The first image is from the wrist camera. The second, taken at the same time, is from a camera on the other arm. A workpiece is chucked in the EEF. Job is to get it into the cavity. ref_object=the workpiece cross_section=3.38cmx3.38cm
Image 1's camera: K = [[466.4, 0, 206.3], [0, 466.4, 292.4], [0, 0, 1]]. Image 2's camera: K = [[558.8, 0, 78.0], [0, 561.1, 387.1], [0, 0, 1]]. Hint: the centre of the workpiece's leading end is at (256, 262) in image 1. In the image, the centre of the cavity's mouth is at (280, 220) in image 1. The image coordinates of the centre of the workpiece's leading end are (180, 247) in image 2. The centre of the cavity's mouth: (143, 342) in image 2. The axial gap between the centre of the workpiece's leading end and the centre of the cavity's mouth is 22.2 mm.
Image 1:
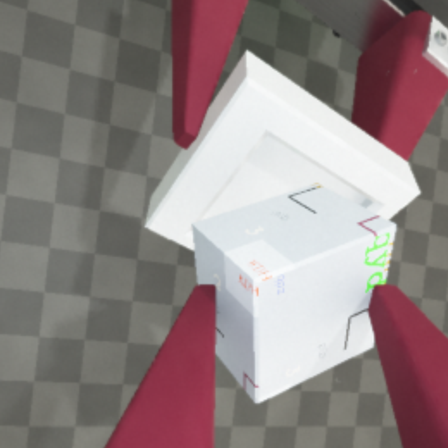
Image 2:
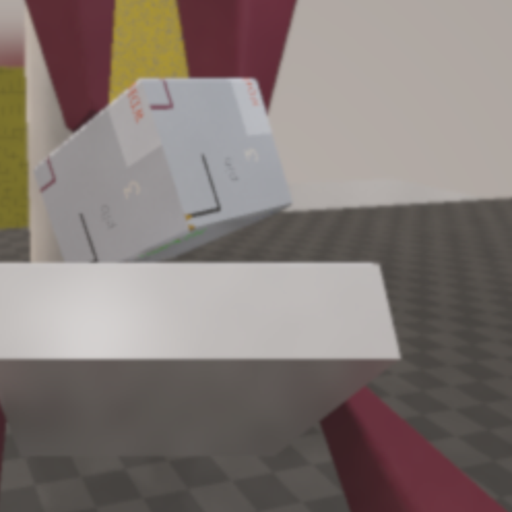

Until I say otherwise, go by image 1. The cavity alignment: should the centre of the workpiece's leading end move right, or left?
Right

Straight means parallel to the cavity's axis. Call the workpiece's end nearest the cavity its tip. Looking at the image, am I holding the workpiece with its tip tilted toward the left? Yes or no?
Yes

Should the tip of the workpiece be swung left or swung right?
It should be swung right.

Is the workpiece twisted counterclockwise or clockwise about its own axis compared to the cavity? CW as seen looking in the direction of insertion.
Counterclockwise

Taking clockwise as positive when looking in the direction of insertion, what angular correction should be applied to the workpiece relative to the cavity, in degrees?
34°

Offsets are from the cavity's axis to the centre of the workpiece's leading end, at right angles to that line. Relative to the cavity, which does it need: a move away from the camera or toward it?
away

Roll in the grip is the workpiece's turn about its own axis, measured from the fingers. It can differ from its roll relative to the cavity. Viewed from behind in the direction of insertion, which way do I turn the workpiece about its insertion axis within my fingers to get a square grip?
Clockwise

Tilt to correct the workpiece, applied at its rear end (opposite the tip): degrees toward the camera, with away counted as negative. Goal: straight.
-8°

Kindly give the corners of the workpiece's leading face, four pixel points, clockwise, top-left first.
(192, 223), (313, 185), (305, 292), (204, 334)

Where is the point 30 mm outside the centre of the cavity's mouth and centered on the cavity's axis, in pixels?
(286, 298)

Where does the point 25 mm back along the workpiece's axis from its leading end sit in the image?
(320, 316)

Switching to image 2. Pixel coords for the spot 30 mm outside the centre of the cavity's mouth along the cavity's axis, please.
(137, 215)

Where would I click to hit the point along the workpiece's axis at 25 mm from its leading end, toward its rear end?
(141, 129)

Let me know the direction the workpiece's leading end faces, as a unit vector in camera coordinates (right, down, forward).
[0.33, 0.94, 0.10]

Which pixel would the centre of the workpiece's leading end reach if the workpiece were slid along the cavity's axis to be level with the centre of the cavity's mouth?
(187, 343)

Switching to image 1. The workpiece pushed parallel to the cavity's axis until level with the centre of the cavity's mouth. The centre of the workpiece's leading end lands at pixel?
(255, 207)
